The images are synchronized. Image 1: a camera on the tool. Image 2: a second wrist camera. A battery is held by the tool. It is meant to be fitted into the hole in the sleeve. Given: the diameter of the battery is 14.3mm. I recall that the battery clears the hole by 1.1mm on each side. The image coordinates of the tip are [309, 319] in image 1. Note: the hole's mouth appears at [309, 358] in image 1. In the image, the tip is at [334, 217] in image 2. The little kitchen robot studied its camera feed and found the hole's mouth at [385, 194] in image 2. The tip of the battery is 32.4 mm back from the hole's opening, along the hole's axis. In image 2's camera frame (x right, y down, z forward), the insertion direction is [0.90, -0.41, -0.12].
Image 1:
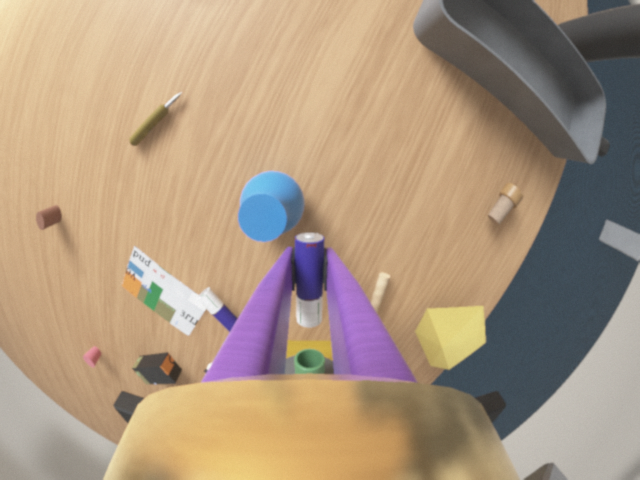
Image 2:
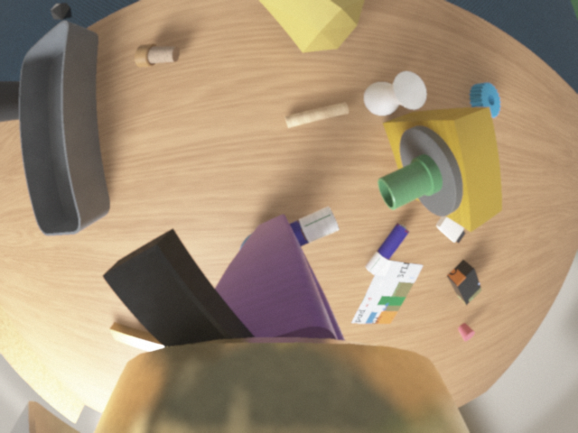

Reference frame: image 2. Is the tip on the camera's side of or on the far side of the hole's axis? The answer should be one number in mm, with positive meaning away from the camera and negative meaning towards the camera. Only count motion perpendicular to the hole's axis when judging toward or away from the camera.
0.5
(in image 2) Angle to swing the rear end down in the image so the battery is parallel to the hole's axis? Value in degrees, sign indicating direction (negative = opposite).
0
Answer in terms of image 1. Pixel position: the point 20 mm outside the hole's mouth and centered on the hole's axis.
[309, 336]
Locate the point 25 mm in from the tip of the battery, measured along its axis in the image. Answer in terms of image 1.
[309, 282]
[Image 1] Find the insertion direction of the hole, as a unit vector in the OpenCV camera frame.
[-0.02, 0.94, 0.34]
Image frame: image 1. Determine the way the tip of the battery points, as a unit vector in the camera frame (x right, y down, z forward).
[-0.02, 0.94, 0.35]
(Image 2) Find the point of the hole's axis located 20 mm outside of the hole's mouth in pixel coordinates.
[354, 208]
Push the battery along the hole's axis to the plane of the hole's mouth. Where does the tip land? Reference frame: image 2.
[385, 194]
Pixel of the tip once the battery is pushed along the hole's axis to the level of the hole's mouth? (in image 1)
[309, 358]
